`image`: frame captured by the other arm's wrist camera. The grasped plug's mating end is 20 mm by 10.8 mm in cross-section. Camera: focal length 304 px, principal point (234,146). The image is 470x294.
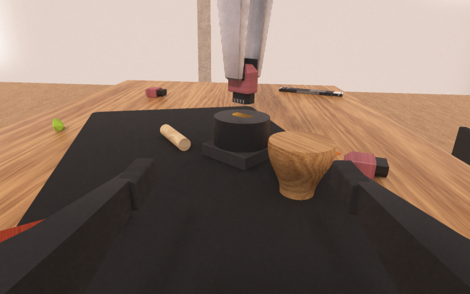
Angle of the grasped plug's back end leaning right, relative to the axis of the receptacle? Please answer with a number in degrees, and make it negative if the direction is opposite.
0

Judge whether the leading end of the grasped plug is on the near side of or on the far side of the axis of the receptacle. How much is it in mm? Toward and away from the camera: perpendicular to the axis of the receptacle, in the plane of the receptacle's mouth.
Hard to tell from this view: probably between 7.0 mm to the near side and 9.0 mm to the far side. A closer look or another angle would help.

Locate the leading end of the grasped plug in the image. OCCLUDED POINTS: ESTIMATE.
(242,102)

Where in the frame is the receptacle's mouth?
(241,115)

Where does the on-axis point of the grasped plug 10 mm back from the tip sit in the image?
(242,91)

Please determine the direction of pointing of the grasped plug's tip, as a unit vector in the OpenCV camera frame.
[-0.02, 0.94, 0.35]

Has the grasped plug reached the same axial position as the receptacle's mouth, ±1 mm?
no

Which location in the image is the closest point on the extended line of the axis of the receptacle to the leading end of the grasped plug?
(242,102)

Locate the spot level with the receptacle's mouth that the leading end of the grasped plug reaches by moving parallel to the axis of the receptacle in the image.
(241,115)
